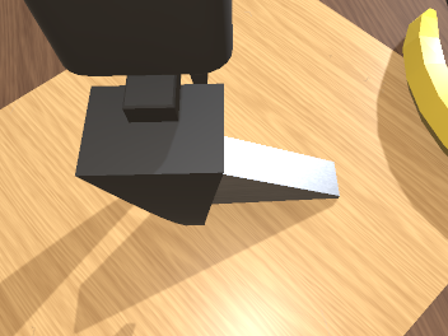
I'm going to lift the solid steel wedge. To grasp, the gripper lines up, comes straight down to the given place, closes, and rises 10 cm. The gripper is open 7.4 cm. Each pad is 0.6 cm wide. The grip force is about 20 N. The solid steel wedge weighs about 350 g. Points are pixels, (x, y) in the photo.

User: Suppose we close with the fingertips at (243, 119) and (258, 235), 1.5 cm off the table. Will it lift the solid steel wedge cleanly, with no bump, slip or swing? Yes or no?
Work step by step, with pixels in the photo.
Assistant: Way in: clear.
The fingers overlap it by 1.3 cm from their tips.
Width at the pads: 2.2 cm
Once gripped, the pads press on it head-on.
Weight: about 350 g
Center of mass: (243, 172), 0.4 cm horizontally from the middle of where it's gripped
The pads can hold that.
Answer: Yes
